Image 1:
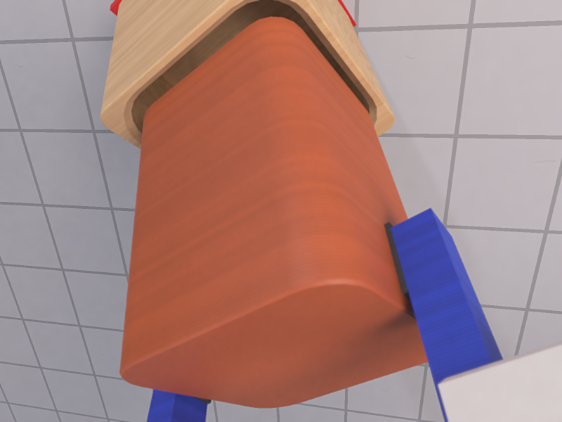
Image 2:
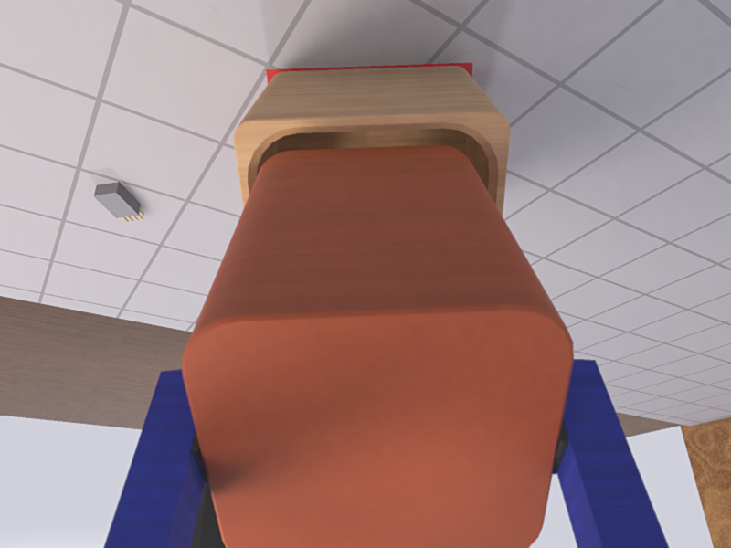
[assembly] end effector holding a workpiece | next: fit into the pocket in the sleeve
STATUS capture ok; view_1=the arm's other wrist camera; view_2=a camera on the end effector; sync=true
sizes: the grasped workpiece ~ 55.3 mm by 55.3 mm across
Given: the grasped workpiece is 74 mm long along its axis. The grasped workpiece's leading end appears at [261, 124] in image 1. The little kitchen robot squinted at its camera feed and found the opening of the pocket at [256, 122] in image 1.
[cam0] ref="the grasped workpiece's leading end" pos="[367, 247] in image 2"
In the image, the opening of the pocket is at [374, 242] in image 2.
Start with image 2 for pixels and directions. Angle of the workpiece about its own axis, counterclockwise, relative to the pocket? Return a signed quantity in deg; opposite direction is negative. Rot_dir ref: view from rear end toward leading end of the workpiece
0.0
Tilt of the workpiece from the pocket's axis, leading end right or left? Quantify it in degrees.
1.3° left
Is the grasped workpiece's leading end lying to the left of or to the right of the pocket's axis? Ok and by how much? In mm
1.8 mm left
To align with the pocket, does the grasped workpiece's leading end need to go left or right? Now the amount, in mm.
1.8 mm right
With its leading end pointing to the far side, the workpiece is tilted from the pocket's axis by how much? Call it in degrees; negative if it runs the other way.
0.2
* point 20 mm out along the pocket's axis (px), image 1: [264, 167]
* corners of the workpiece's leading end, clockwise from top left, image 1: [132, 121], [278, 2], [378, 126], [251, 202]
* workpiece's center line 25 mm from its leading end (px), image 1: [270, 185]
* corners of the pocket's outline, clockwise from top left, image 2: [249, 136], [494, 128], [478, 330], [276, 336]
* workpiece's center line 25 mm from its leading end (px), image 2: [370, 296]
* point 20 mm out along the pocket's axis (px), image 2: [375, 279]
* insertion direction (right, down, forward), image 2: [0.00, -0.49, 0.87]
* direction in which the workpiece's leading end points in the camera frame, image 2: [-0.02, -0.49, 0.87]
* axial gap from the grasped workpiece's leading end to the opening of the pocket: 2.6 mm
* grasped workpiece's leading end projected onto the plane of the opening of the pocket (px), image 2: [367, 243]
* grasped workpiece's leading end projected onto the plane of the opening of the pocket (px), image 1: [261, 118]
